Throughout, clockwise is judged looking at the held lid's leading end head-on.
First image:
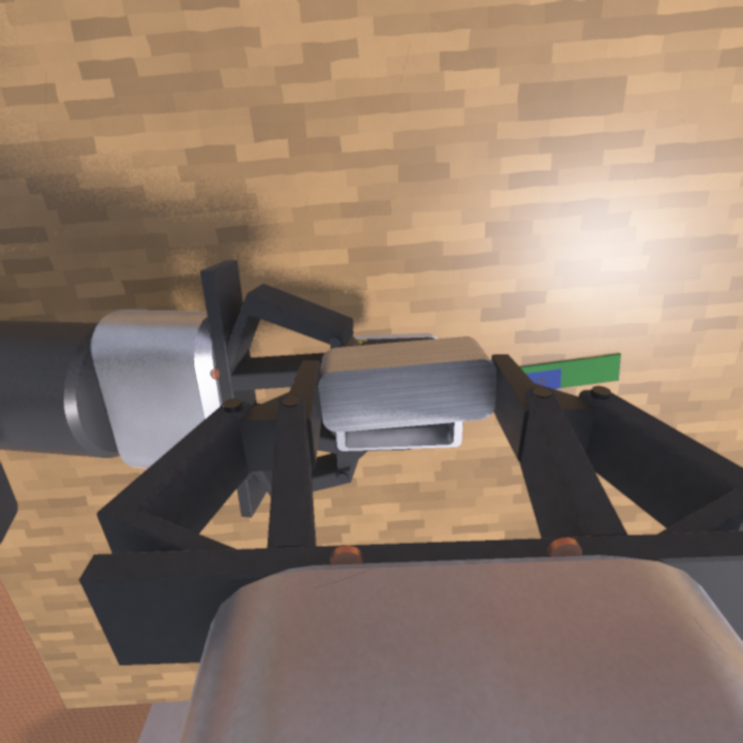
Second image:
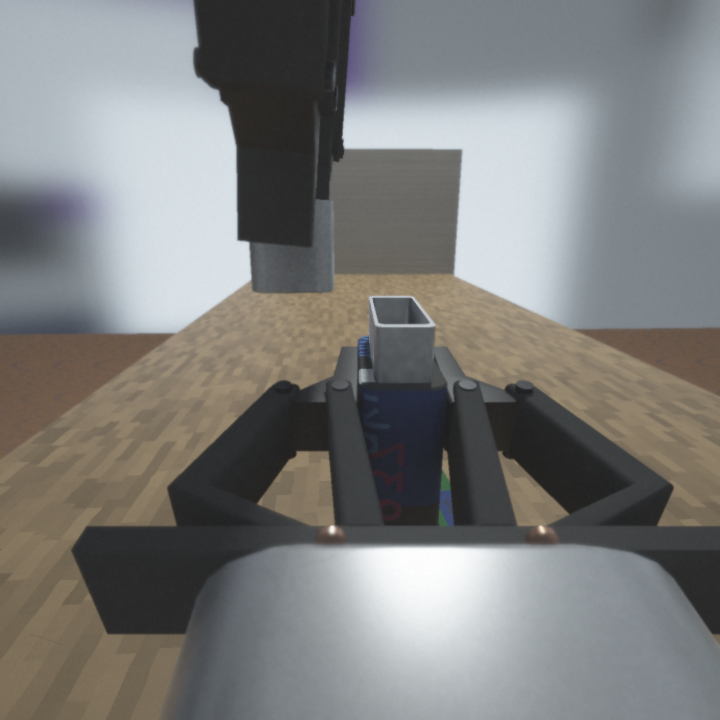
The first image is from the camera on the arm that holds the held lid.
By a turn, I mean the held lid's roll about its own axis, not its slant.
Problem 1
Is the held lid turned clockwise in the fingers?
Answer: yes

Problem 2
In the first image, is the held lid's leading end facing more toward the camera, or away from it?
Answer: away
